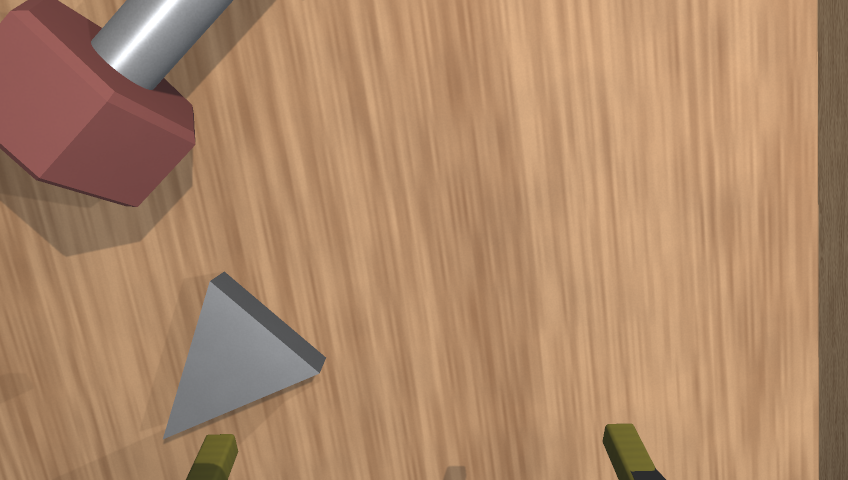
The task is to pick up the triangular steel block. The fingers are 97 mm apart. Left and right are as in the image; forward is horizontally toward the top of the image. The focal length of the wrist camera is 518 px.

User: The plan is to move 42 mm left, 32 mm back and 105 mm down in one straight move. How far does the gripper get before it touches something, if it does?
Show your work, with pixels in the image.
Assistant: Path of the gripper's tip: (421, 437) to (329, 376)
Height above the table: 106 mm to 1 mm
After 100 mm, a finger hits the triangular steel block at (226, 390).
Answer: About 100 mm
